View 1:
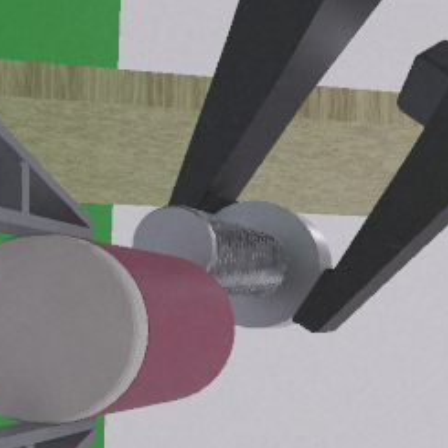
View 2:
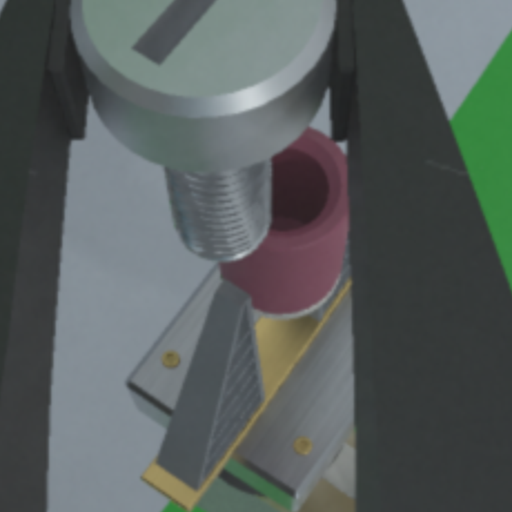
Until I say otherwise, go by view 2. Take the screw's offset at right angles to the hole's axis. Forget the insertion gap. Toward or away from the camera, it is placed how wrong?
Too much toward the camera

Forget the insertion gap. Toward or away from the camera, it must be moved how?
Away from the camera

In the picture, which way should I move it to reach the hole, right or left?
right

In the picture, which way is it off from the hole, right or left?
left

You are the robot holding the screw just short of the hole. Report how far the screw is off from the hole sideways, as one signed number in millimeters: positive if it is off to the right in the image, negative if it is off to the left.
-10 mm
